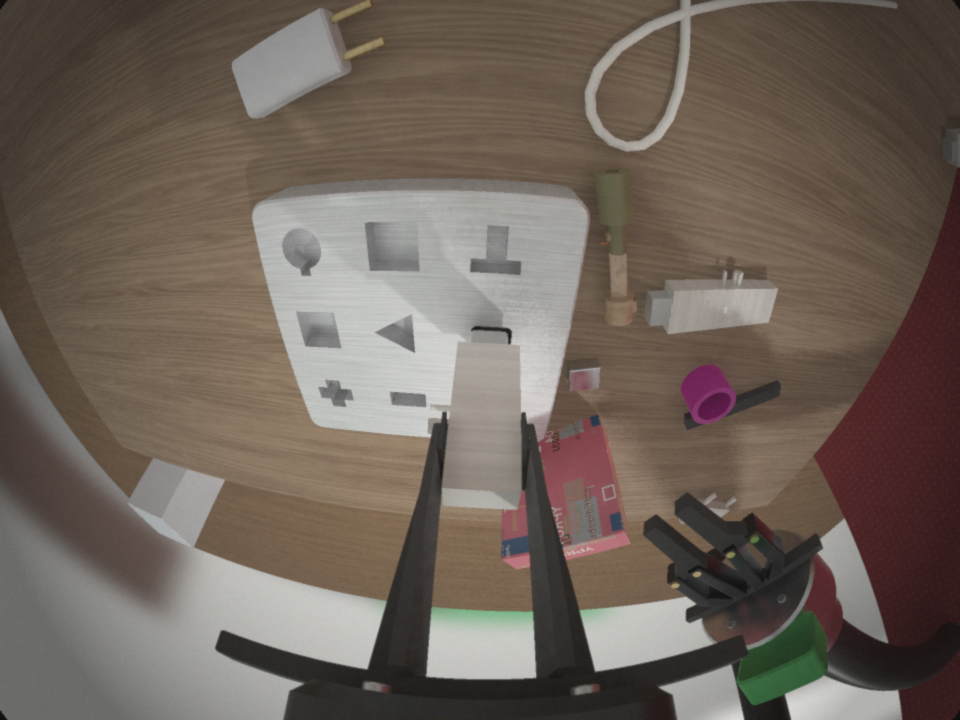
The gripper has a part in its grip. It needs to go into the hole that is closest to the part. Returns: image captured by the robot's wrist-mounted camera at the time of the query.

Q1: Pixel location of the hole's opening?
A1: (491, 338)
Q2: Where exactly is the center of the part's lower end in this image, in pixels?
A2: (488, 340)
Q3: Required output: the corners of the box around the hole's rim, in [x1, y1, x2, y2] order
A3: [470, 325, 512, 350]
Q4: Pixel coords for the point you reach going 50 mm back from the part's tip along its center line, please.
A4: (484, 425)
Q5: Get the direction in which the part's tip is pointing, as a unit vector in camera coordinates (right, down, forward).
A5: [0.05, -0.62, 0.78]
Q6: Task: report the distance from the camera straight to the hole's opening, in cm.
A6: 16.4 cm
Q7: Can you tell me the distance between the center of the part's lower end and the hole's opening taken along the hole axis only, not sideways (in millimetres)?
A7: 1.4 mm
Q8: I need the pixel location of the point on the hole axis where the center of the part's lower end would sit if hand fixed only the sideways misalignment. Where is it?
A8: (491, 340)
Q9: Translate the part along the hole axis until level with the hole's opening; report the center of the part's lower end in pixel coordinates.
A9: (488, 338)
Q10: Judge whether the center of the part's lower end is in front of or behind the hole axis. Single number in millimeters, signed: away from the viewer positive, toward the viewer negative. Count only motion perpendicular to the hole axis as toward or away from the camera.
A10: 0.0
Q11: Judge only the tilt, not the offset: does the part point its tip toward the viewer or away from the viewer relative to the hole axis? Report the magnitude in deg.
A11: 0°
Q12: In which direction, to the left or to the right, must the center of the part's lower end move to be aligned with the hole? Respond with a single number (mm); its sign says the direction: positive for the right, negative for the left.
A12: +1.0
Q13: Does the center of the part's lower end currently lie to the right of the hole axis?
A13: no
